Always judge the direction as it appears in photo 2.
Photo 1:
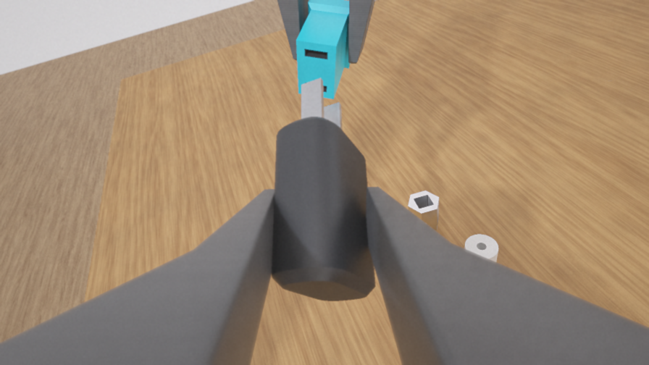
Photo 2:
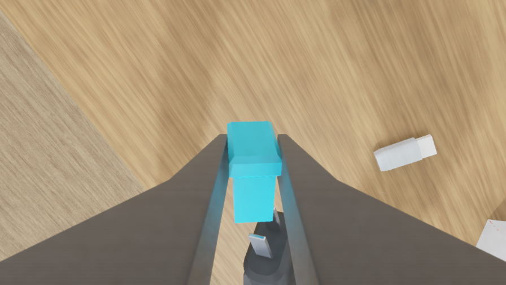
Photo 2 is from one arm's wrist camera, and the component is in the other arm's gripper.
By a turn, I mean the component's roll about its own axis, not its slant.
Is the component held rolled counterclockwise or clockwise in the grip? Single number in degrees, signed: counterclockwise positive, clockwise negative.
-26

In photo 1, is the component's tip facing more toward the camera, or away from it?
Away
